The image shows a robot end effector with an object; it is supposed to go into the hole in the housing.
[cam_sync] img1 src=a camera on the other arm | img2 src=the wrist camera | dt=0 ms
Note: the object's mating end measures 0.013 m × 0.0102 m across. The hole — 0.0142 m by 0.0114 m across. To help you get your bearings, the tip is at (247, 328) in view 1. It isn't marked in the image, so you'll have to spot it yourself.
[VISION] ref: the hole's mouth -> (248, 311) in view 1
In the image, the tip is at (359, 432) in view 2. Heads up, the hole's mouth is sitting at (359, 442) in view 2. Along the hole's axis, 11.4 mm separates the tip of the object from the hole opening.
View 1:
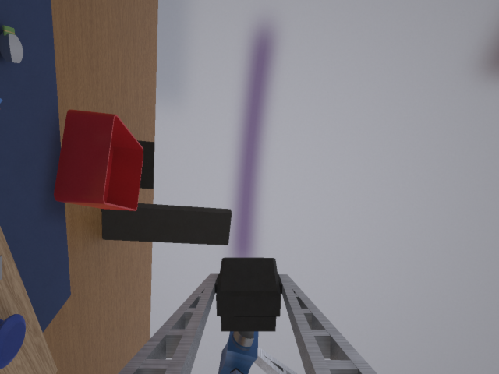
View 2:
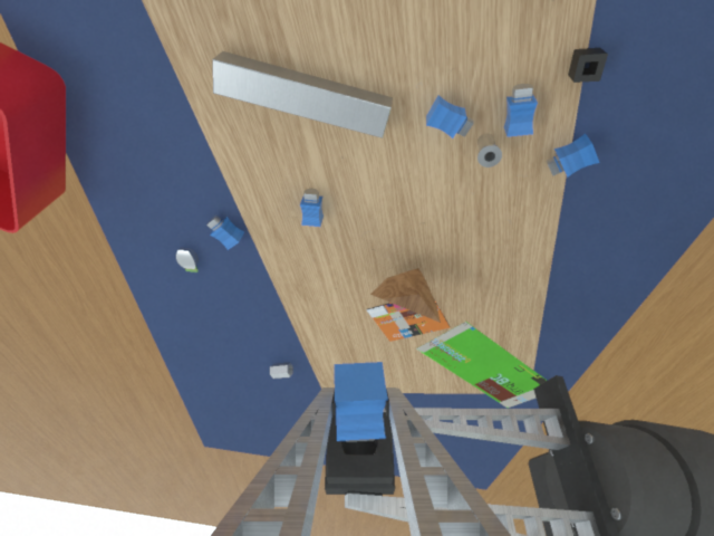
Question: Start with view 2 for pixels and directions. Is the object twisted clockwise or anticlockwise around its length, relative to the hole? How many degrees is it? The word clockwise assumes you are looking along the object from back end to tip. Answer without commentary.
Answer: Anticlockwise, 4°
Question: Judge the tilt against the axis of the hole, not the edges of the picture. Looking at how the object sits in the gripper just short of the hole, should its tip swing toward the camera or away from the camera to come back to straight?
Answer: Its tip should swing 15° away from the camera.
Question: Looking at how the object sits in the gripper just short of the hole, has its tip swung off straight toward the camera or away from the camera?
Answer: Its tip has swung 15° toward the camera.
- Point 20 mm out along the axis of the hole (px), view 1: (248, 340)
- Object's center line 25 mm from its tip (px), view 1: (235, 361)
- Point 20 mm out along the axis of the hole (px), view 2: (359, 425)
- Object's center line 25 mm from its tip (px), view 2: (359, 390)
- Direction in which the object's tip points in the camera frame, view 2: [0.01, 0.82, 0.57]
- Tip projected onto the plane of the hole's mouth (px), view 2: (359, 442)
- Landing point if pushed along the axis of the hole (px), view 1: (247, 311)
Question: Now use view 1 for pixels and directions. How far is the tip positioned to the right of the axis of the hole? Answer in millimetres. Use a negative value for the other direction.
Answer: -0.3
